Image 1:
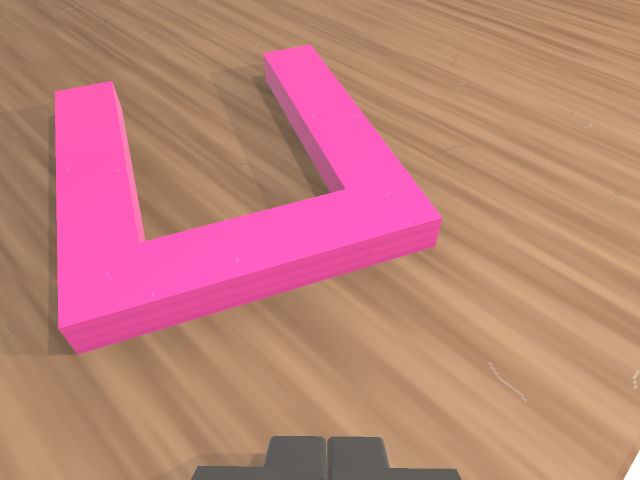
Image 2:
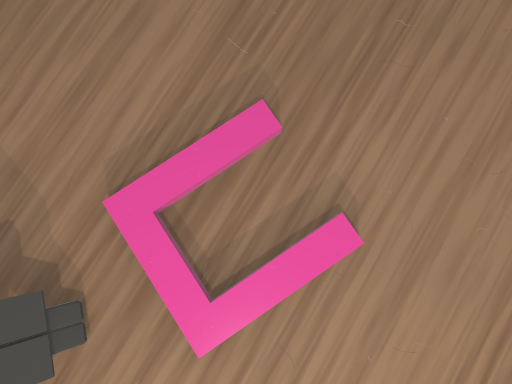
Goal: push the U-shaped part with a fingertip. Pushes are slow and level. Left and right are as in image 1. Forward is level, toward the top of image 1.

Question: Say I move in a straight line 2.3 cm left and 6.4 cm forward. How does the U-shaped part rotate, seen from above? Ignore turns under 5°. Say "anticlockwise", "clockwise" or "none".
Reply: none

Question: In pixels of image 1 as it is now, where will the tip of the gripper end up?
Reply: (251, 249)

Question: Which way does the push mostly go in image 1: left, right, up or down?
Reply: up

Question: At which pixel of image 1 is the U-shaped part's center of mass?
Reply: (230, 177)

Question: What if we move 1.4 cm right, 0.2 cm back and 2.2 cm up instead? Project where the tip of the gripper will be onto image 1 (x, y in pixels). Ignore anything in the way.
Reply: (396, 427)
